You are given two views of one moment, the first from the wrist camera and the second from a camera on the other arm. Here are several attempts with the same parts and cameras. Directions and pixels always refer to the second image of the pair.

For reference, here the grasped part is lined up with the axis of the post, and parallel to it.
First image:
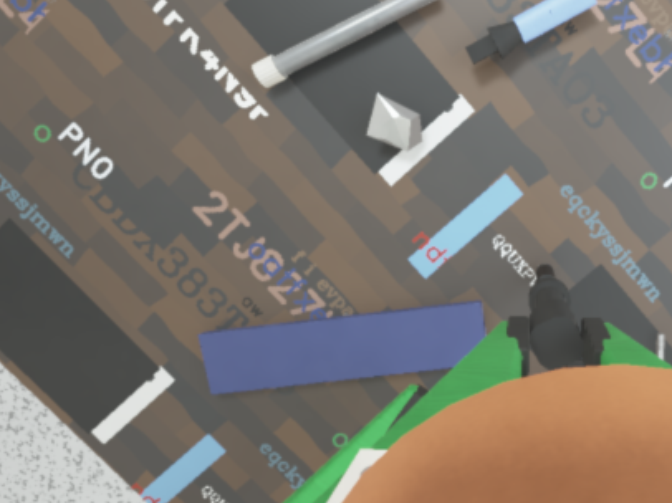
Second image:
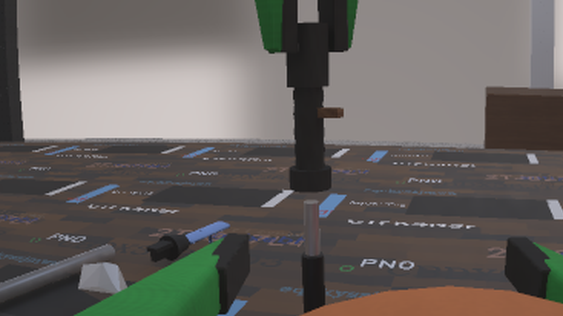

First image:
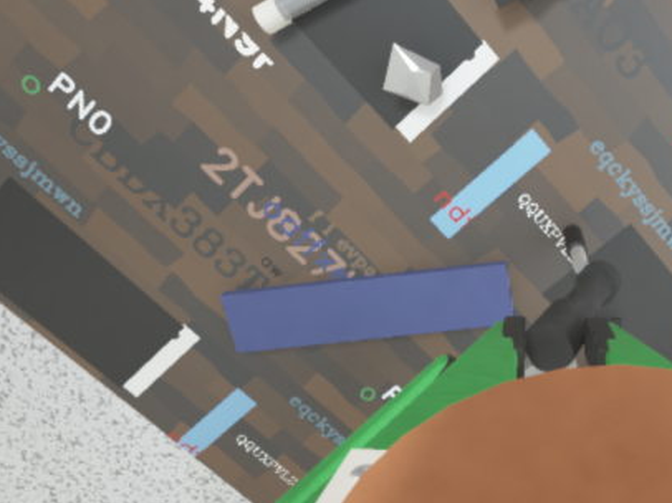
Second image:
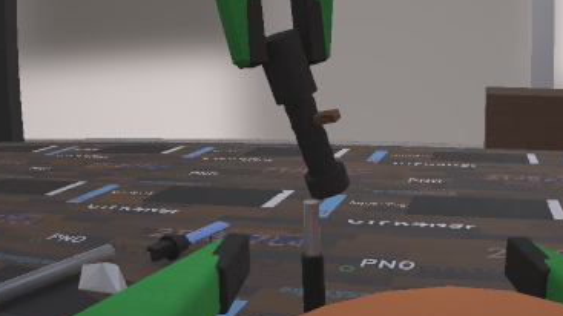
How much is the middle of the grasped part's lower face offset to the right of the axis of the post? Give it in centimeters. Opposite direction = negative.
0.85

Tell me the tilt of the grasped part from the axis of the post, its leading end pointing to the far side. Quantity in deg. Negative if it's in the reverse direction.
11.3

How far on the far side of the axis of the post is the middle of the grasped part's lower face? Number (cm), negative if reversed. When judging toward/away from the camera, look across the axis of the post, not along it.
0.13

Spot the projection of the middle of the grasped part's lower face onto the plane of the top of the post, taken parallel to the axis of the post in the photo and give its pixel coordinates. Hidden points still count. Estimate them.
(330, 200)

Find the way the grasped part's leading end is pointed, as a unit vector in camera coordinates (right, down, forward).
[0.30, 0.86, 0.40]

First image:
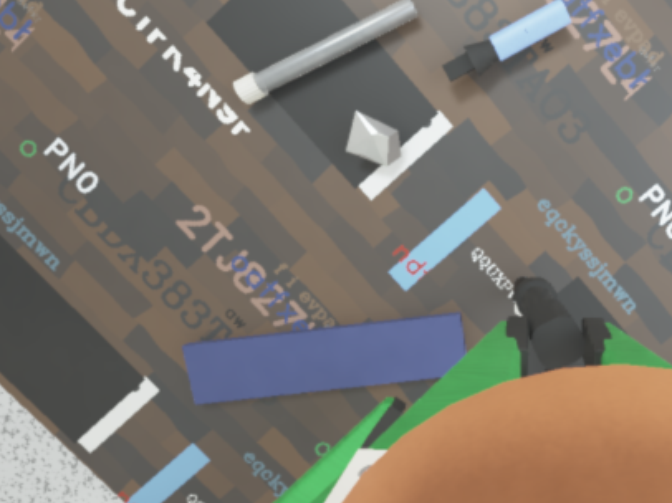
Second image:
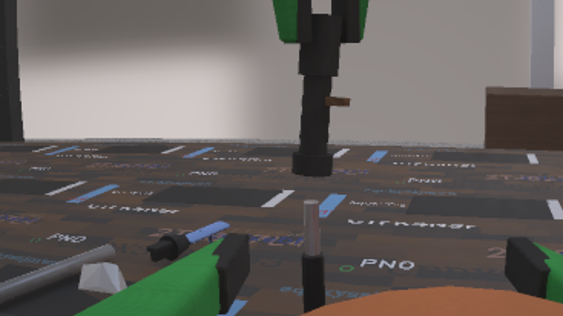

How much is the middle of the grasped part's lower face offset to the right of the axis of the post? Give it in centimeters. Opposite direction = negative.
0.07

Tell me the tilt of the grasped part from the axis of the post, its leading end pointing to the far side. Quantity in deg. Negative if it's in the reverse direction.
-2.9

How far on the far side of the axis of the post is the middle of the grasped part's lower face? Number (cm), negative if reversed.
1.00

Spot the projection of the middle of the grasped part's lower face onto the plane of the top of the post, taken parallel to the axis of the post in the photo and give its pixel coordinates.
(312, 196)

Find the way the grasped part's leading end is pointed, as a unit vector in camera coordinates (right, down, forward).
[-0.07, 0.98, 0.17]

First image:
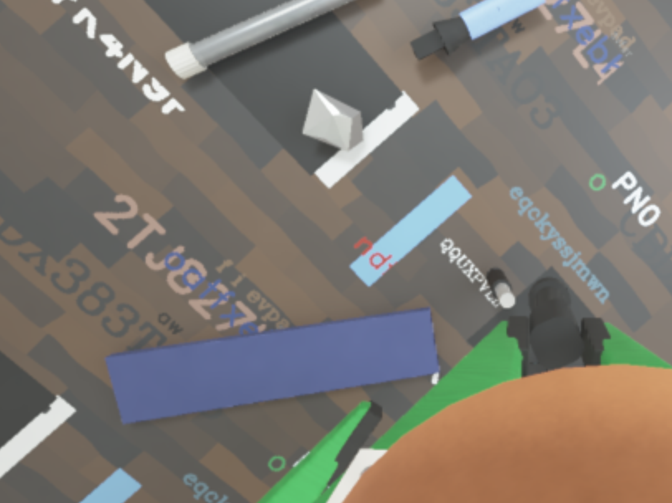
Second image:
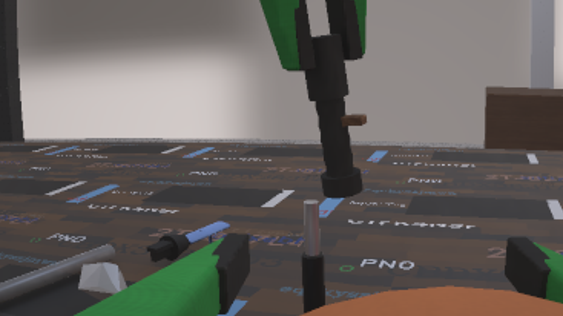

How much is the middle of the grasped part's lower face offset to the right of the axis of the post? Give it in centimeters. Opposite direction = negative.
1.43

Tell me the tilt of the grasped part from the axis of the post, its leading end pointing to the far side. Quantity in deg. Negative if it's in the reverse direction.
4.6

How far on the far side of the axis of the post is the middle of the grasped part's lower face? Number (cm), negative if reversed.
1.15

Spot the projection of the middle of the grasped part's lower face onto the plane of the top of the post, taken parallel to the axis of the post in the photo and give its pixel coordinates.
(343, 194)

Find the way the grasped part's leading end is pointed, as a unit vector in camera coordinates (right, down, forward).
[0.14, 0.94, 0.30]
